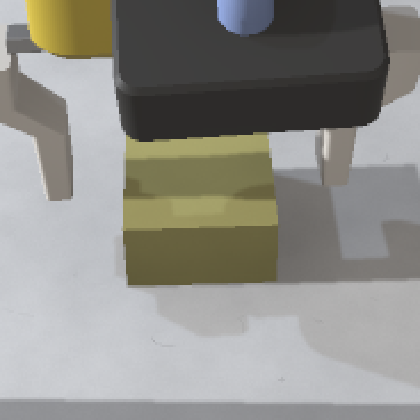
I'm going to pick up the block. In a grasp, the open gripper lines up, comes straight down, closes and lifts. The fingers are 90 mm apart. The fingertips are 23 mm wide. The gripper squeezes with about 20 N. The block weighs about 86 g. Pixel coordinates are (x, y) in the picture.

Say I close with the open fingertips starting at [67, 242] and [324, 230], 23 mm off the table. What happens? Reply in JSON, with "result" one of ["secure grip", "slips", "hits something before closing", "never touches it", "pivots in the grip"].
{"result": "secure grip"}
